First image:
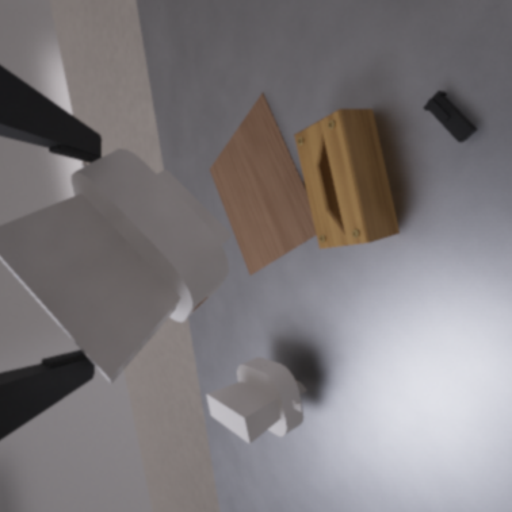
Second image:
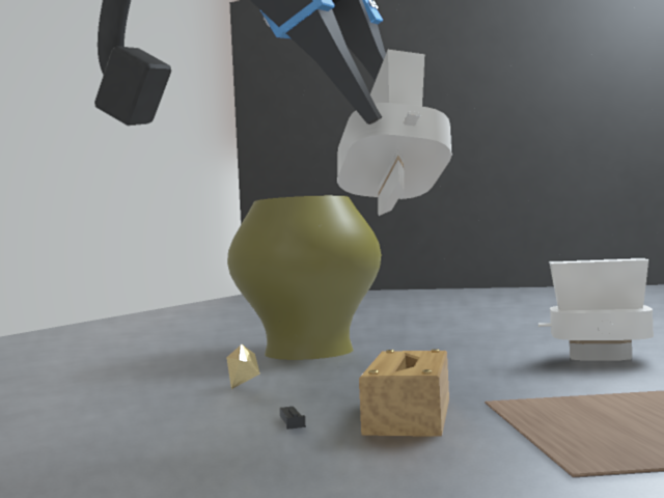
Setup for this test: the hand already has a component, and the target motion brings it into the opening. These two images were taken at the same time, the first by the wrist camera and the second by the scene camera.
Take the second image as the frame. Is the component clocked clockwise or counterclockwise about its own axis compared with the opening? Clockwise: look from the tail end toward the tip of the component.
counterclockwise
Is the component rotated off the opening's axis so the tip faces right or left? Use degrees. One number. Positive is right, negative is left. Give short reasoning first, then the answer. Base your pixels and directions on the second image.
Tip at (392, 199)
50 mm back along its center line: (391, 108)
If it were straight, that would be at (387, 91)
The difference has a component of 2.4 px right
At about 2.11 px/mm, that's 2.4 / 2.11 = 1.1 mm
Its tail end leans asin(1.1 / 50) = 1° that way, so its tip points left
Final answer: -1
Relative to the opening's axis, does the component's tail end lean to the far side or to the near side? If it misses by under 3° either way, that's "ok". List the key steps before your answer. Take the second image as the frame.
If it were straight, the component would be seen about 93° from end-on
It's seen about 117° from end-on
Its tail end leans 117 - 93 = 24° to the far side, so its tip points to the near side
Final answer: far side
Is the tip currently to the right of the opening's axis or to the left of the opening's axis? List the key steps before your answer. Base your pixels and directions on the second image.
Tip at (392, 199), opening at (407, 361)
Gap along the axis ≈ 75.3 mm
Pushed straight in, it lands at (400, 362)
Its miss has a component of 7.3 px left
Scale that way ≈ 2.17 px/mm
Offset = 7.3 / 2.17 = 3.4 mm
Final answer: left
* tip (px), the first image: (197, 204)
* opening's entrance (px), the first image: (327, 185)
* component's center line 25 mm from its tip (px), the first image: (146, 241)
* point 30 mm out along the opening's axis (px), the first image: (282, 192)
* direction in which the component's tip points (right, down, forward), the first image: [0.65, -0.57, 0.50]
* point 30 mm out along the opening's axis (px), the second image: (404, 297)
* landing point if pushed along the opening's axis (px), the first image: (332, 183)
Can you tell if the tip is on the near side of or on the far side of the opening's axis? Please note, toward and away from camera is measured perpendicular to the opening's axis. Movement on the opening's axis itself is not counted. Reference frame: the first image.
near side
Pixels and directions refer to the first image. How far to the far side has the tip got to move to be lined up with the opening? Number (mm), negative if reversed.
3.3
